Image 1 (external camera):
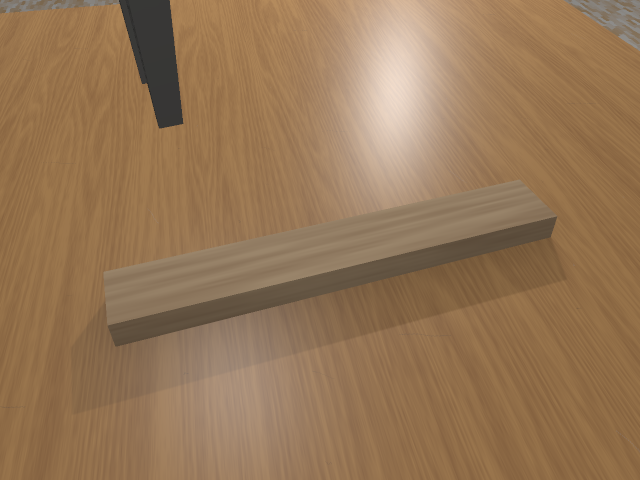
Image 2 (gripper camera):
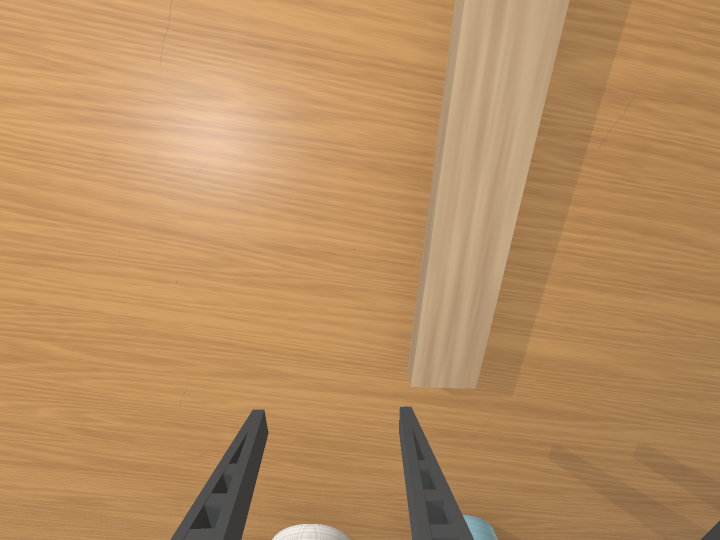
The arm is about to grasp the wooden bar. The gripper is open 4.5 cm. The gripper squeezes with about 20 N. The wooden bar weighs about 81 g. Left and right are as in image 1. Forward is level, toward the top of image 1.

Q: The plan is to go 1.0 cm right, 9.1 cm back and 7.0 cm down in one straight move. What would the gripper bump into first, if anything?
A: The wooden bar
